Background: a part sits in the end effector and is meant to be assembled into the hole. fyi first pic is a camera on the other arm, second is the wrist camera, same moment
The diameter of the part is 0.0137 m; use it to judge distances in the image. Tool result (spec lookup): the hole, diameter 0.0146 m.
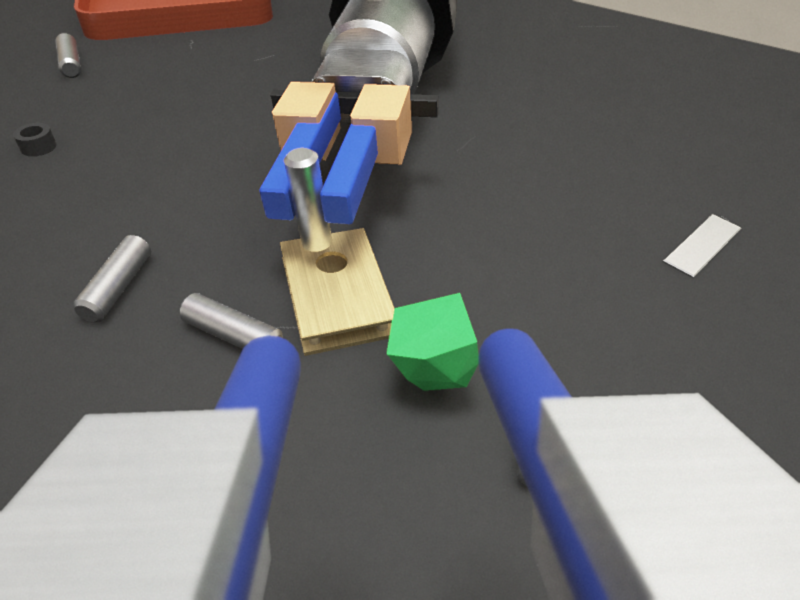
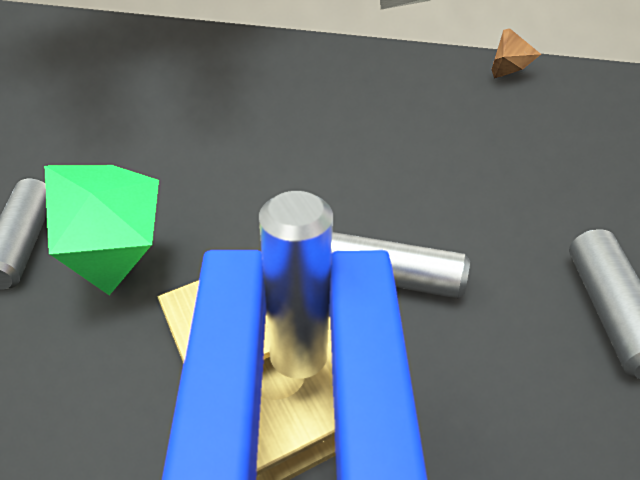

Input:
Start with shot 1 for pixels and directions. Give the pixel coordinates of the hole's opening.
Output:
(331, 262)
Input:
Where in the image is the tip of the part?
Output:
(317, 244)
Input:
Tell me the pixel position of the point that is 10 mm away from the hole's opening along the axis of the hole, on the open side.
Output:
(330, 245)
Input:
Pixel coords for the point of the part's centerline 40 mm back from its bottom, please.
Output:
(302, 168)
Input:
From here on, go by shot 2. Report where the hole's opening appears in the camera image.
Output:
(276, 374)
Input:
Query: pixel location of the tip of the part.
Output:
(299, 358)
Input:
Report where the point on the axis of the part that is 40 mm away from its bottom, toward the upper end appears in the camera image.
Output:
(296, 234)
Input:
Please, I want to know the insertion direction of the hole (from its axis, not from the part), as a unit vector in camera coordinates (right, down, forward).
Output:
[0.06, 0.73, 0.68]
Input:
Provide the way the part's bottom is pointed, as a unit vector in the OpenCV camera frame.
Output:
[-0.01, 0.73, 0.68]
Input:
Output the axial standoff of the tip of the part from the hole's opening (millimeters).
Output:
8 mm
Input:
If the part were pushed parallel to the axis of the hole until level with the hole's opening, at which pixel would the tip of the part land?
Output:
(301, 377)
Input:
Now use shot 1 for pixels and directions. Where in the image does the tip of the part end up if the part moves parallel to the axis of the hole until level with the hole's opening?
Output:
(319, 258)
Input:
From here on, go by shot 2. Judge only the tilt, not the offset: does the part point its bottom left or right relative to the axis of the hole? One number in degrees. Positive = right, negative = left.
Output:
-3.9
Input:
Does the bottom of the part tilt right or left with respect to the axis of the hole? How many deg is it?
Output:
left, 3.9°
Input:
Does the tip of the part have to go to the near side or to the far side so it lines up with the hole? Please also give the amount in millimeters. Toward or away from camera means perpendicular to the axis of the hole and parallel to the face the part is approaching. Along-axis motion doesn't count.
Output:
far side, 2 mm
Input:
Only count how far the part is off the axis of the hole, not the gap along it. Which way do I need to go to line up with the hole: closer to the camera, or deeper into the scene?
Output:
Deeper into the scene.
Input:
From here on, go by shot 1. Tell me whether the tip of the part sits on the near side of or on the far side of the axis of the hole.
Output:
far side
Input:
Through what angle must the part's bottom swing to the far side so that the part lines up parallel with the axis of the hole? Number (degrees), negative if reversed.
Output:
1.1
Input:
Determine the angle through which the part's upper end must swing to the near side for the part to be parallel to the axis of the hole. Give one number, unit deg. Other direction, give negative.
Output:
1.1
